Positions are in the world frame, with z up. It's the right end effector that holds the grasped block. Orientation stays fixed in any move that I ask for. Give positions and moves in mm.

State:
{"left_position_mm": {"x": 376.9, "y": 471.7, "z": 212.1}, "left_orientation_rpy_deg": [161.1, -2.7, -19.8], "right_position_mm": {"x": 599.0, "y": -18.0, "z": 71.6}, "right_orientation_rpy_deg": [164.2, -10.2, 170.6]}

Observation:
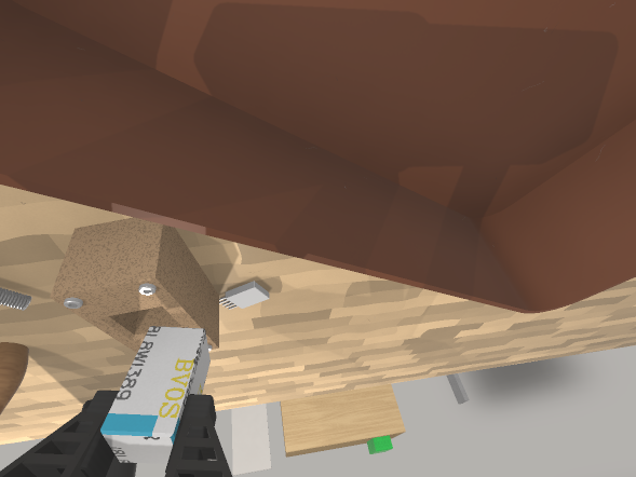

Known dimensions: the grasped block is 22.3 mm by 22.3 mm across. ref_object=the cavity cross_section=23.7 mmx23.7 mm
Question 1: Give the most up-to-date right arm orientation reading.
[164.2, -10.2, 170.6]
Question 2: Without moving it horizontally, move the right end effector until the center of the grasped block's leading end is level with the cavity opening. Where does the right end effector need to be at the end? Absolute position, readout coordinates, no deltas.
{"x": 599.0, "y": -18.0, "z": 59.0}
